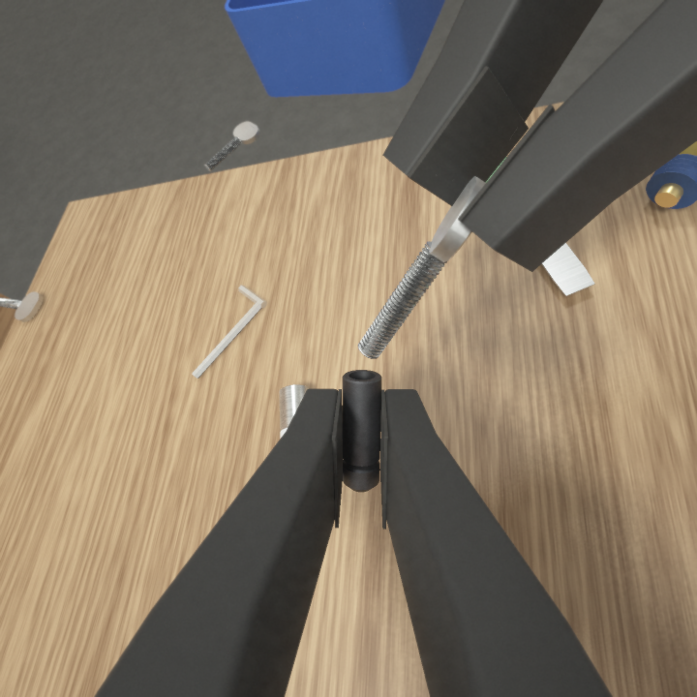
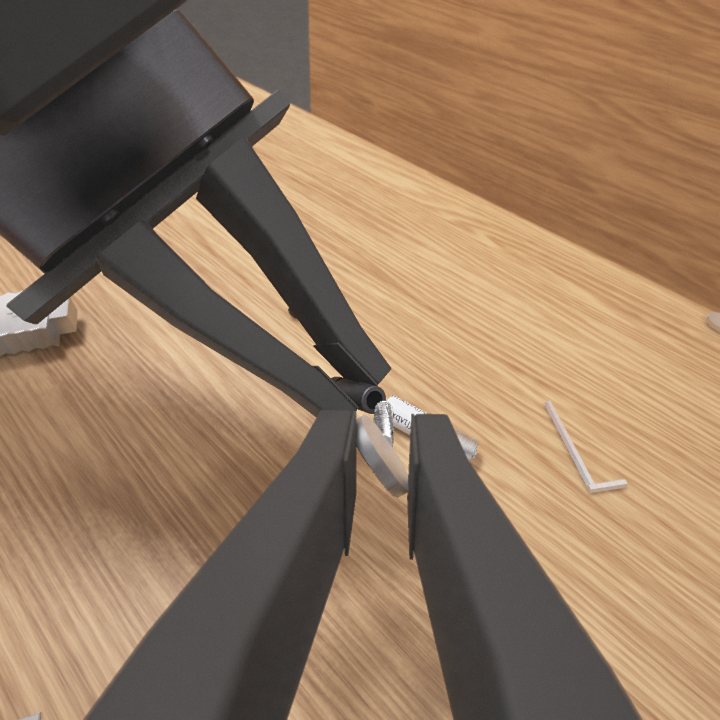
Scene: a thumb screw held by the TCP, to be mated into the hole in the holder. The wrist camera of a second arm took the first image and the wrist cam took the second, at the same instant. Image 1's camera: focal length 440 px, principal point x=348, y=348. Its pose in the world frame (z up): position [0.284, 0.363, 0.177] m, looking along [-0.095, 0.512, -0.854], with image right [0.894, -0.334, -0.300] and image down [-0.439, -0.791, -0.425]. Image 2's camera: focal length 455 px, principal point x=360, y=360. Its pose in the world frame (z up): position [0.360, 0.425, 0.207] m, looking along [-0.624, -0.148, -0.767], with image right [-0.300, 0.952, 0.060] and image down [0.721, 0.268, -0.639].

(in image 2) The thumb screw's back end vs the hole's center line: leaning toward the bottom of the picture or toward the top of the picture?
Down
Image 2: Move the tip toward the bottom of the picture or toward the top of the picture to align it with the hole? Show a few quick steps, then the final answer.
Tip at x=384, y=409, hole at x=374, y=400
Gap along the axis ≈ 5.6 mm
Pushed straight in, it lands at x=374, y=406
Its miss has a component of 5.7 px toward the bottom of the picture
Scale that way ≈ 3.04 px/mm
Offset = 5.7 / 3.04 = 1.9 mm
=> Up
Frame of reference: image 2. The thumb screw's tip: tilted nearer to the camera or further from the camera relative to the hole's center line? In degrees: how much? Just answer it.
30° further
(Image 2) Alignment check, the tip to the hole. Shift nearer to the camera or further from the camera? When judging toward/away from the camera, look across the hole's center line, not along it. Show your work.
Image 2: tip at x=384, y=409, hole at x=374, y=400
Image 1: tip at x=368, y=351, hole at x=362, y=375
Let g be the gap along the axis, d the offset away from image 2's camera, and s the offset downward in image 2
s ≈ 1.9 mm
In image 2 it looks 3.7 mm out along the axis: 0.54 g + 0.84 d - 0.01 s = 3.7
In image 1 it looks 5.8 mm out along the axis: 0.94 g + 0.3 d + 0.15 s = 5.8
Solving: g = 5.6 mm, d = 0.8 mm
=> Nearer
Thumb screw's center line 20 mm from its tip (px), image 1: x=413, y=285
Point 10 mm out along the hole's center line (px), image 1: x=362, y=334
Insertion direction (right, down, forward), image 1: [0.00, 0.96, 0.27]
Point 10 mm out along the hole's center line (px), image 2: x=391, y=405
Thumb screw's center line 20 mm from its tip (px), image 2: x=382, y=431
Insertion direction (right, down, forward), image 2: [-0.49, -0.08, 0.87]
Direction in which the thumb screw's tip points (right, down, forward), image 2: [0.07, -0.20, 0.98]
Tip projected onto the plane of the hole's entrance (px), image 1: x=367, y=373
